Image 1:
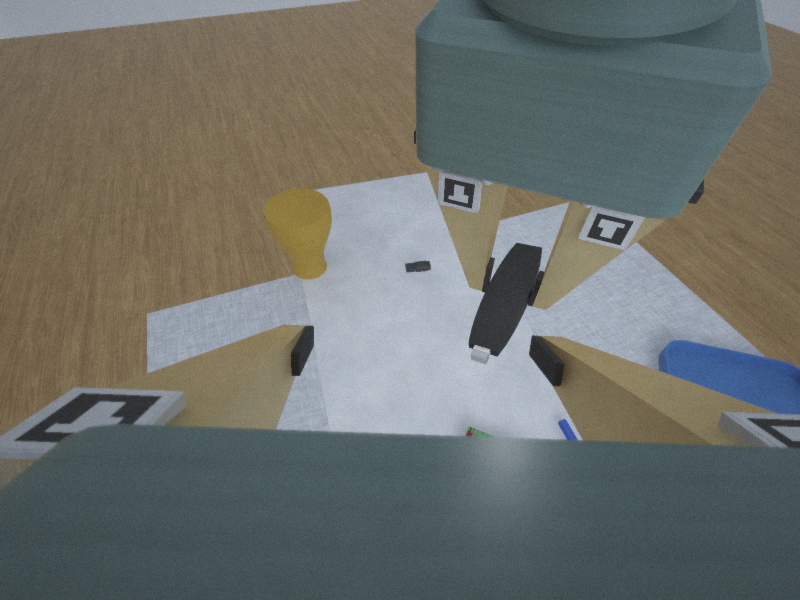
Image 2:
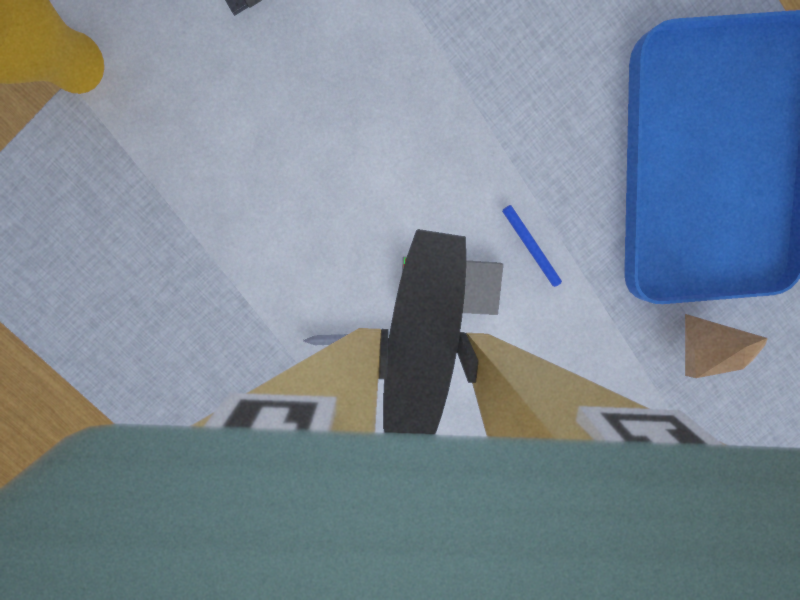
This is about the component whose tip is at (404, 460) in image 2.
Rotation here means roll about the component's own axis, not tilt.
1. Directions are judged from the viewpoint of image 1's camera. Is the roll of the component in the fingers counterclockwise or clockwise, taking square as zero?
Counterclockwise

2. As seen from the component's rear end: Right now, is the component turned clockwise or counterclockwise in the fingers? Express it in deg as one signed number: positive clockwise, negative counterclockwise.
10

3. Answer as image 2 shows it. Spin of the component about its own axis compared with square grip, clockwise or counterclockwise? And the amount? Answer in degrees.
Clockwise, 10 deg
